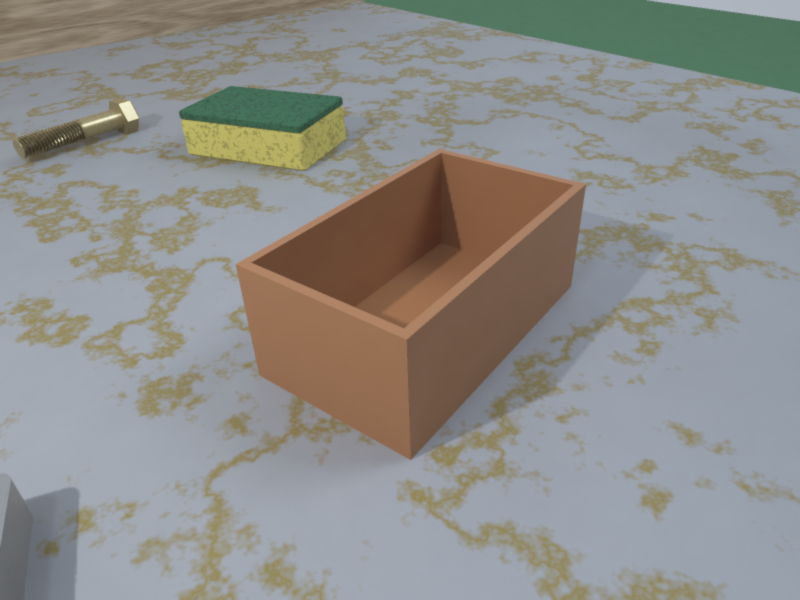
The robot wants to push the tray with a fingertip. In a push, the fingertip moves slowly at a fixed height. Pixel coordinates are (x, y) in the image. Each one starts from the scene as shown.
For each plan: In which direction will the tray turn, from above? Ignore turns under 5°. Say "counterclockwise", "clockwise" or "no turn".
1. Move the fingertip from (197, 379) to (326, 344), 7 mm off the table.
no turn
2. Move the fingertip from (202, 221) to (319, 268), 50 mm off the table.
counterclockwise
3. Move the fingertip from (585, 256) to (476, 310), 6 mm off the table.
clockwise
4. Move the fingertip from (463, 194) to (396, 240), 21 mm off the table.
counterclockwise
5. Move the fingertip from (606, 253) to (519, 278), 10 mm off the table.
no turn
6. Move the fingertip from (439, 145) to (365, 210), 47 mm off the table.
no turn
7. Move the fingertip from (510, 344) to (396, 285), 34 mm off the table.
clockwise
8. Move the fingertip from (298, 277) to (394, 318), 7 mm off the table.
counterclockwise
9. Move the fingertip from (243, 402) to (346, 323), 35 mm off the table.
no turn
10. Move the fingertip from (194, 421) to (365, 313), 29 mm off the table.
no turn
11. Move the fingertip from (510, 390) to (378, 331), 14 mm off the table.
clockwise
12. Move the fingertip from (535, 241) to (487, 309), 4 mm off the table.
clockwise
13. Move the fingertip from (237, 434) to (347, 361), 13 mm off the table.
no turn
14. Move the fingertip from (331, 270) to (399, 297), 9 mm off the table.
no turn
